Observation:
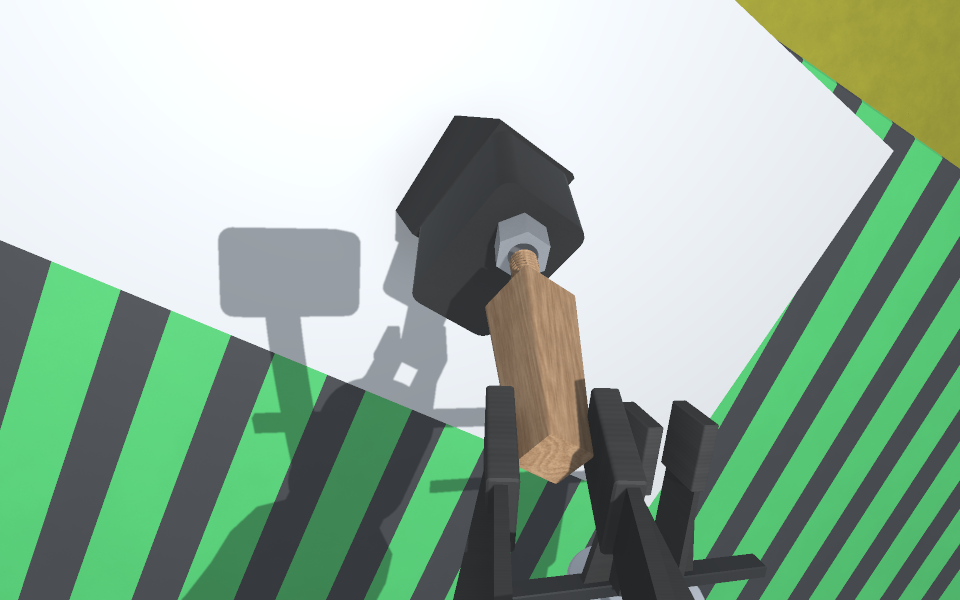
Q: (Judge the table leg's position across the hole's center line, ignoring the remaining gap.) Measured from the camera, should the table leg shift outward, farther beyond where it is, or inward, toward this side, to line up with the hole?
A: Outward
